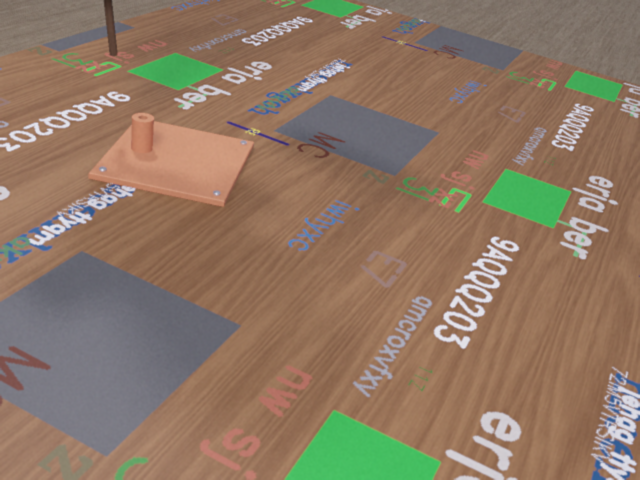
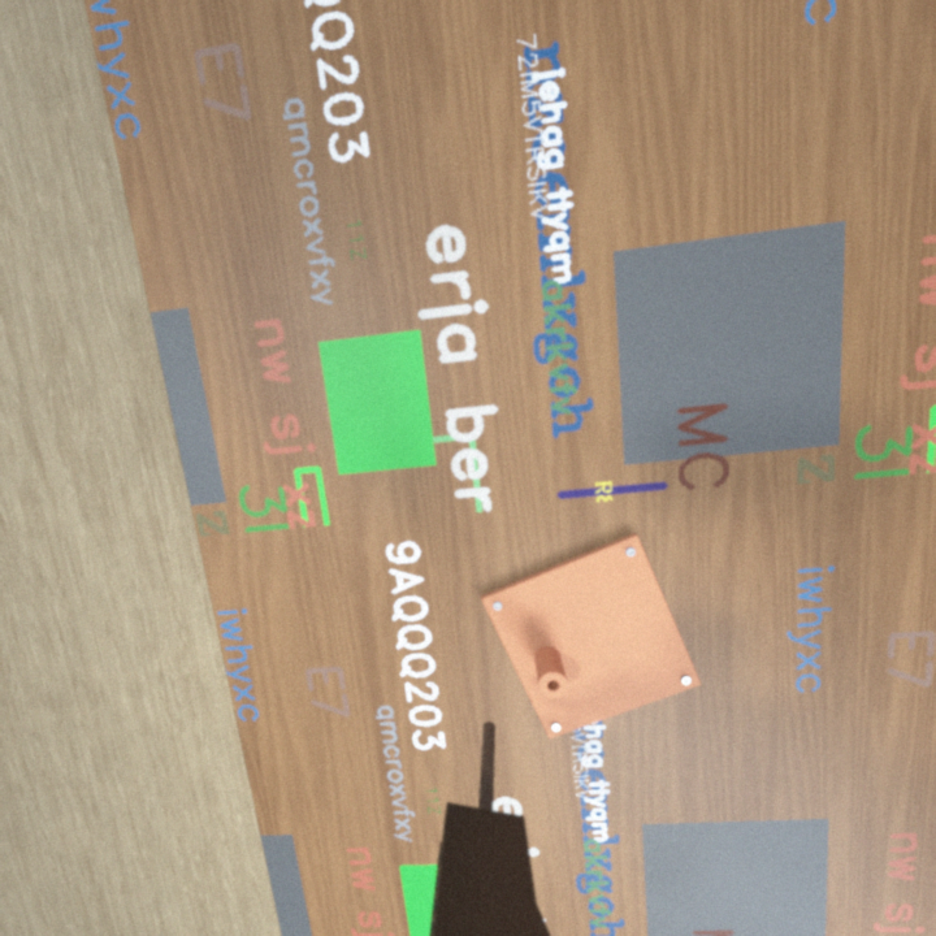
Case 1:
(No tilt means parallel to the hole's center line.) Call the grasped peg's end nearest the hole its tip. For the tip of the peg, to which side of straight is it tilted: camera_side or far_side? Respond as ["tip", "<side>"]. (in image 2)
["tip", "camera_side"]
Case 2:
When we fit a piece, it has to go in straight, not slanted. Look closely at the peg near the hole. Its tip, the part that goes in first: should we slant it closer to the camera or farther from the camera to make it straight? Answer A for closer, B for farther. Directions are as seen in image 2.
B
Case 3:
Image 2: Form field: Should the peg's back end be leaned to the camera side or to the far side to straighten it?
The back end should be leaned 7° to the camera side.
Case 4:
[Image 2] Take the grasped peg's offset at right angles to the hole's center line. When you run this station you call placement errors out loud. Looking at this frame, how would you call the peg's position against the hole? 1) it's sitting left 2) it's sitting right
1
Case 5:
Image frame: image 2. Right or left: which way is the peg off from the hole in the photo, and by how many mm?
Left, 25.1 mm
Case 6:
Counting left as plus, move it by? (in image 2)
-25.1 mm
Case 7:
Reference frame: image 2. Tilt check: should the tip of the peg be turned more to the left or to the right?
left
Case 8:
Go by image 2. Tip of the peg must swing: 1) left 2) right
1
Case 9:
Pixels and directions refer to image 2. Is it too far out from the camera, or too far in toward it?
Too far in toward the camera, 5.6 mm.
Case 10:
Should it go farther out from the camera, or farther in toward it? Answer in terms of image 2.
Farther out from the camera, 5.6 mm.
